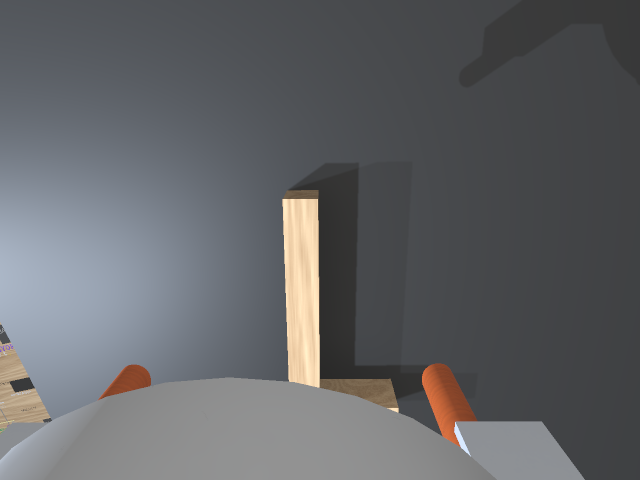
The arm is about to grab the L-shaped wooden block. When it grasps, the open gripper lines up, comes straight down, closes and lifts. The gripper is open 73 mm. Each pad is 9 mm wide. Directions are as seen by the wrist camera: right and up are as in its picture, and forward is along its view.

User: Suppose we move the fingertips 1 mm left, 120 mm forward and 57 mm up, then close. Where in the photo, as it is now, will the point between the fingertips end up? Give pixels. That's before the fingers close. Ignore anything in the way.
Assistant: (301, 206)

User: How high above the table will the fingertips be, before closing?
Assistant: 18 mm

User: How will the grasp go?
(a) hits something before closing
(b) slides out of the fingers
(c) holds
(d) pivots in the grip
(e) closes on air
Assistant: c

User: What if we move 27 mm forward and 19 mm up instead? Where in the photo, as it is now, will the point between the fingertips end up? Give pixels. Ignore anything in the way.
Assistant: (293, 292)

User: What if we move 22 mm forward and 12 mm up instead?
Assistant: (292, 317)
